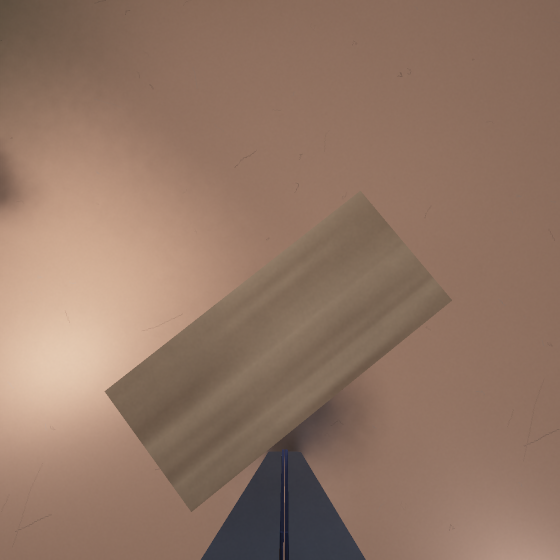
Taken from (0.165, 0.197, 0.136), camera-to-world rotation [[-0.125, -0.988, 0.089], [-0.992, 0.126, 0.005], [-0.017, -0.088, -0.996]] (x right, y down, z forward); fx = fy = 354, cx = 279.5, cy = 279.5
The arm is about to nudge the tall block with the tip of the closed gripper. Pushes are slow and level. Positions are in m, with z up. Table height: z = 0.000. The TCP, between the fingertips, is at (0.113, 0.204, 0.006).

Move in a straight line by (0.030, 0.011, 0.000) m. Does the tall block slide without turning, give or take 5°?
No.
